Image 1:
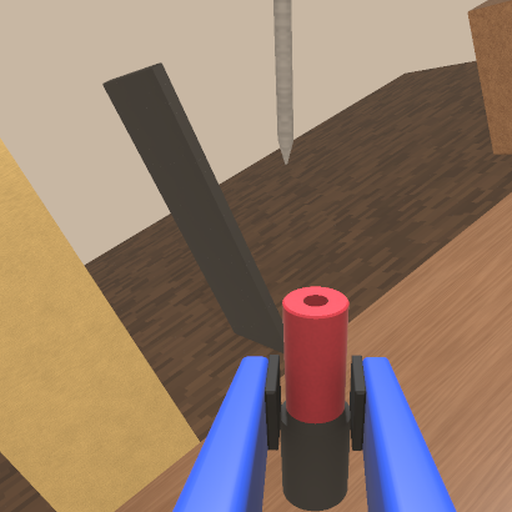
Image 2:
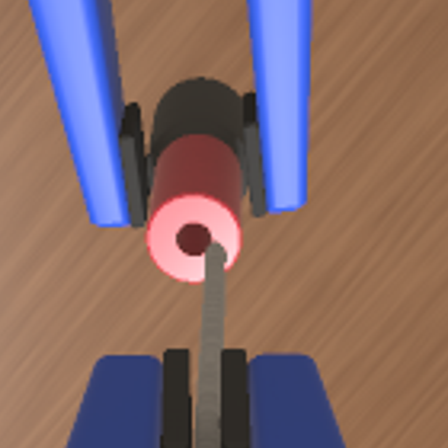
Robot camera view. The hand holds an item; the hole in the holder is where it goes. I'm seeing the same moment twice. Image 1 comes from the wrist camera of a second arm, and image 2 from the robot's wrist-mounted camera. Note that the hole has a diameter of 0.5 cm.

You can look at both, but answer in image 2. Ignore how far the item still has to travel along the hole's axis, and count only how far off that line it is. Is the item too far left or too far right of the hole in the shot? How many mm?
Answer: Right, 3 mm
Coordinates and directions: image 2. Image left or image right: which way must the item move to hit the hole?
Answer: Image left
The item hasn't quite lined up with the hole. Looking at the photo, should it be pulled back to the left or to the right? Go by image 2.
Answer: It should be pulled back to the left.
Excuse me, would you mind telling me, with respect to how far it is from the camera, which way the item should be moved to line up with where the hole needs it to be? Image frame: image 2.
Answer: Farther from the camera
